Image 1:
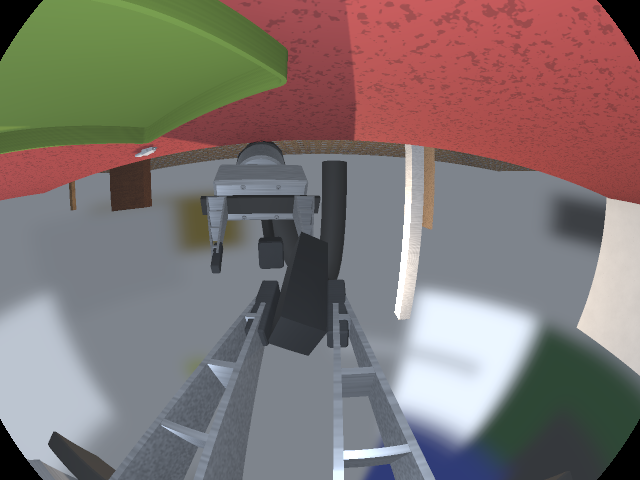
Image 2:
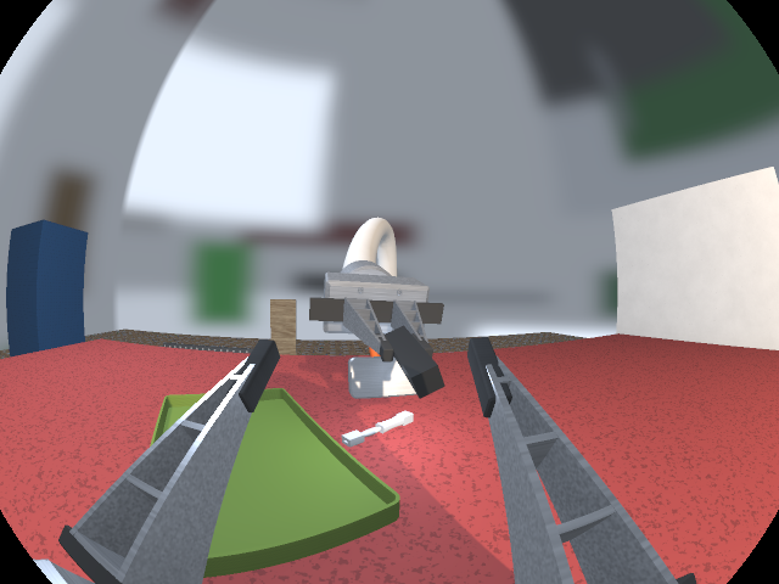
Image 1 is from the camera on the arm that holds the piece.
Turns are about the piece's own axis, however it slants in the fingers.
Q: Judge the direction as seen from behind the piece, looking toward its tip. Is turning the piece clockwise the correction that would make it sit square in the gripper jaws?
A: no
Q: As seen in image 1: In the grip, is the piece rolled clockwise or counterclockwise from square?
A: clockwise
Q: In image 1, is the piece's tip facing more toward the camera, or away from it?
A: away
